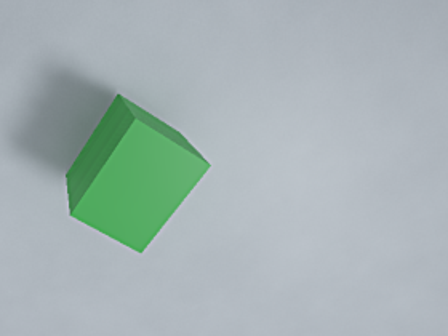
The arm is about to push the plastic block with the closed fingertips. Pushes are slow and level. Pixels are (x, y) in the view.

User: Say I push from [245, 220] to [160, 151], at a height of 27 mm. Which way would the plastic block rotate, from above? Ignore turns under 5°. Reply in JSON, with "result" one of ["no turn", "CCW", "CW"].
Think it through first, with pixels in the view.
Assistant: In the view, it goes mostly left.
The center of mass is at [129, 170]. Projected to the push's height, it's at [131, 175].
The push's line passes above the center of mass.
Pushing left, above the center of mass, turns it counterclockwise.
Answer: {"result": "CCW"}
